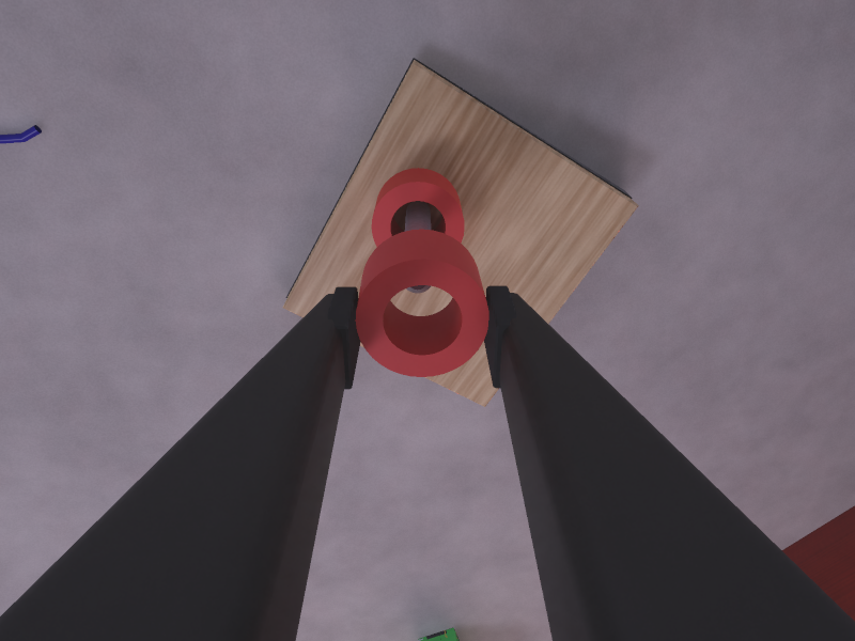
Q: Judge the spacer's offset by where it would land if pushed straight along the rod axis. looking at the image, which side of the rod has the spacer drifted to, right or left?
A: right
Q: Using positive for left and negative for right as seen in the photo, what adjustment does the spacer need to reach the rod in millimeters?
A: +1.0 mm
